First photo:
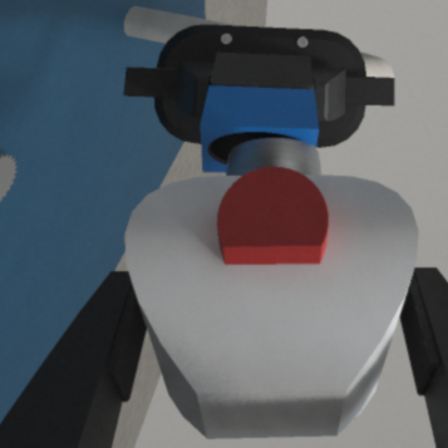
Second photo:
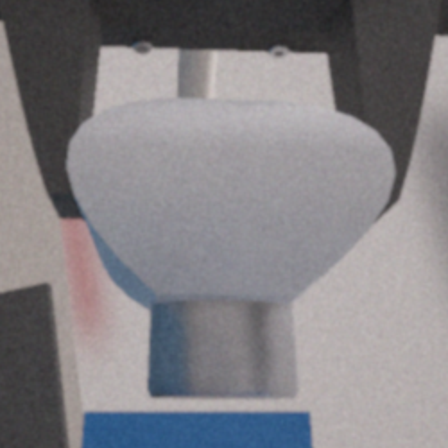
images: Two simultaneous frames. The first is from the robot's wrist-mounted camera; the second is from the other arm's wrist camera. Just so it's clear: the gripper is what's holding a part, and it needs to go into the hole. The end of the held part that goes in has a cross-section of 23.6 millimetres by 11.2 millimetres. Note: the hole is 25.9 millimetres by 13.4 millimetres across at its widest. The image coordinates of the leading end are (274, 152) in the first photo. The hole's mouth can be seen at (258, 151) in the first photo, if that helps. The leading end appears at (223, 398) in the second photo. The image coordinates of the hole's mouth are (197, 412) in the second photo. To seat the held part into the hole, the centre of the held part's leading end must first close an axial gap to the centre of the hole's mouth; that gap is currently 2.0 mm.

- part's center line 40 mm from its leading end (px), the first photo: (272, 348)
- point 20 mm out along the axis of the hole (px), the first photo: (254, 226)
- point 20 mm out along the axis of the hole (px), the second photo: (197, 278)
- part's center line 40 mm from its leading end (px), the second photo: (219, 163)
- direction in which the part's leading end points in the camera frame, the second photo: [0.00, 0.90, -0.43]
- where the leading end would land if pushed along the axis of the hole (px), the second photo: (223, 412)
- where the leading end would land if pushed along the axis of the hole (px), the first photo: (274, 146)
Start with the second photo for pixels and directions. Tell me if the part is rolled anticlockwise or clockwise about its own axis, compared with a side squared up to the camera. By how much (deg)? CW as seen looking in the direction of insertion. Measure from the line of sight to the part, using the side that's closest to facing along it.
anticlockwise, 6°
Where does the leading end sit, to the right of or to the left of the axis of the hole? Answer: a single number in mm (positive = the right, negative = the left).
4.0
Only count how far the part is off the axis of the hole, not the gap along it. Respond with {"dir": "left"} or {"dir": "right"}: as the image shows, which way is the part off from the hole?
{"dir": "right"}
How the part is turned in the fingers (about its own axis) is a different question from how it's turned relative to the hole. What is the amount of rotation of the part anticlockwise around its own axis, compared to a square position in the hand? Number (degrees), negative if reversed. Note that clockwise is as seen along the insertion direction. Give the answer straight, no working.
0
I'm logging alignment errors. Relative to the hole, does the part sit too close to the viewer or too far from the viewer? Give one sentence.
It sits too far from the viewer.
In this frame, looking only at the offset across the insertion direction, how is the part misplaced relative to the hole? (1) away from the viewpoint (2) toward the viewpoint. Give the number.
1
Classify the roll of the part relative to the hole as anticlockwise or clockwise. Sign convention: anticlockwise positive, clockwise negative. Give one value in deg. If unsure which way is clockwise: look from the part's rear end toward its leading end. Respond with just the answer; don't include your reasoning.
3
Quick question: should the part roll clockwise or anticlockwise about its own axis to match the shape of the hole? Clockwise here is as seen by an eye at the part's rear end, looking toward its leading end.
clockwise
